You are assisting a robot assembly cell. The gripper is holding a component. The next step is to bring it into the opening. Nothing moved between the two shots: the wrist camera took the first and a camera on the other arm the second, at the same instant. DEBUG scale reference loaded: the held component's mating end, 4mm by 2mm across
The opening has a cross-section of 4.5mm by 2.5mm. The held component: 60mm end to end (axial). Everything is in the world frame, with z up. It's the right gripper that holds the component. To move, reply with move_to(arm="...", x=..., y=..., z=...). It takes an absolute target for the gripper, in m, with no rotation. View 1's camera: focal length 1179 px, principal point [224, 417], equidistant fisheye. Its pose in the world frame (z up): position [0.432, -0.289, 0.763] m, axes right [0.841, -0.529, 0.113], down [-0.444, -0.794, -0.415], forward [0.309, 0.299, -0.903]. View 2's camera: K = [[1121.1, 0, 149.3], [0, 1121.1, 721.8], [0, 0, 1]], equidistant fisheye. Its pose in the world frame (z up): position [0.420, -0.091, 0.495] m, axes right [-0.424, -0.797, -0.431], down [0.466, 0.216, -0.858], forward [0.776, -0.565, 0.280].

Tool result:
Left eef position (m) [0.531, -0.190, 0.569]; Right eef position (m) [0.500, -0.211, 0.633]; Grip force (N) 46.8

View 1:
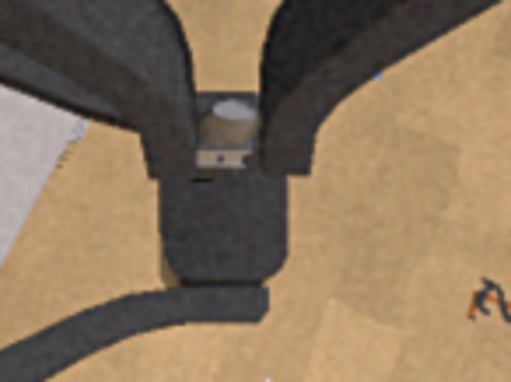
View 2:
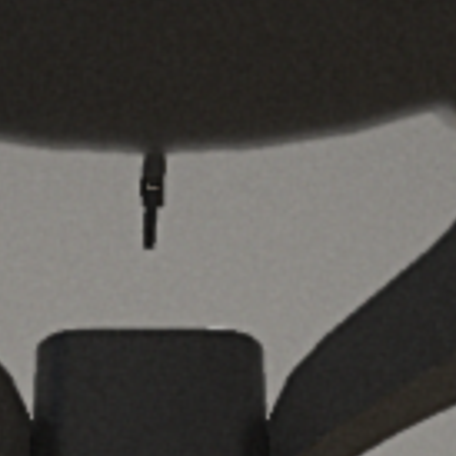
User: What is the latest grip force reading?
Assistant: 46.8 N
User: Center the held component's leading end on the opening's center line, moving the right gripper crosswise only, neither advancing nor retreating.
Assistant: move_to(arm="right", x=0.501, y=-0.208, z=0.635)
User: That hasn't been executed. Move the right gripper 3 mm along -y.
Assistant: move_to(arm="right", x=0.500, y=-0.214, z=0.633)
